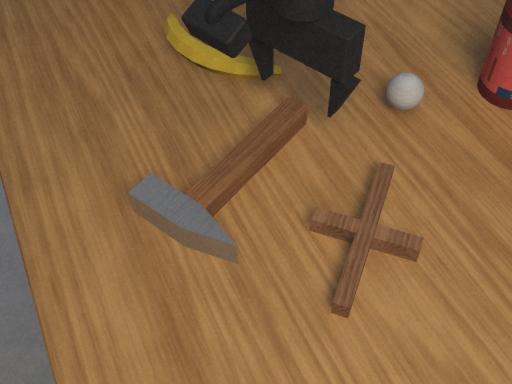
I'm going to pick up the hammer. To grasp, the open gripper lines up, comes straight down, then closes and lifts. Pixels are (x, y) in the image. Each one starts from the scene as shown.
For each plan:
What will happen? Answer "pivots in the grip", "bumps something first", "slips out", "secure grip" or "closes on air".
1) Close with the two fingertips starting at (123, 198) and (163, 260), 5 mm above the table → slips out
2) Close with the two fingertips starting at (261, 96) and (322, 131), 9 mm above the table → pivots in the grip
